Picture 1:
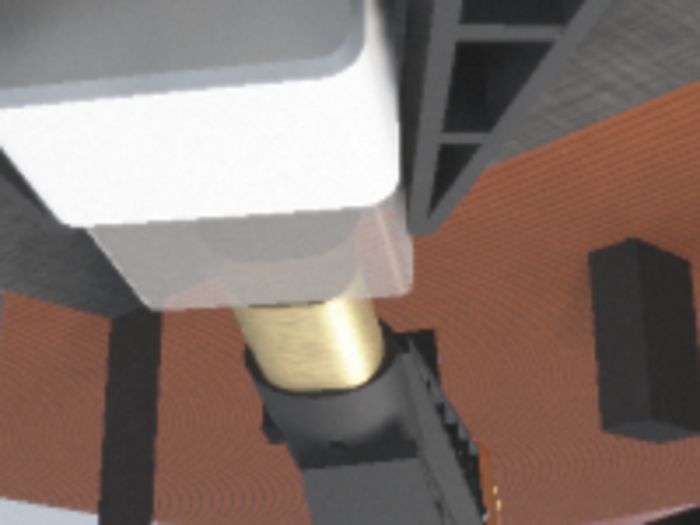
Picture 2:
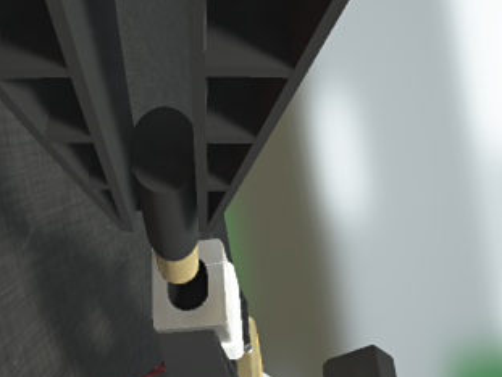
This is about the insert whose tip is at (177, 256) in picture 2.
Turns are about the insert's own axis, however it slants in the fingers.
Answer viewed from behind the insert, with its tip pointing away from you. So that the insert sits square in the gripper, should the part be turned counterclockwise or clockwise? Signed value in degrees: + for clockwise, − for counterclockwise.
4
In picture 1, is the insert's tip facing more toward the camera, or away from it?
Toward
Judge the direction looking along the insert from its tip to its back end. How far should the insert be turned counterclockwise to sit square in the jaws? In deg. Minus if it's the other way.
4
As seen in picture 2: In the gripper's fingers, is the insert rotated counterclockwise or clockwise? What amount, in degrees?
Counterclockwise, 4 degrees
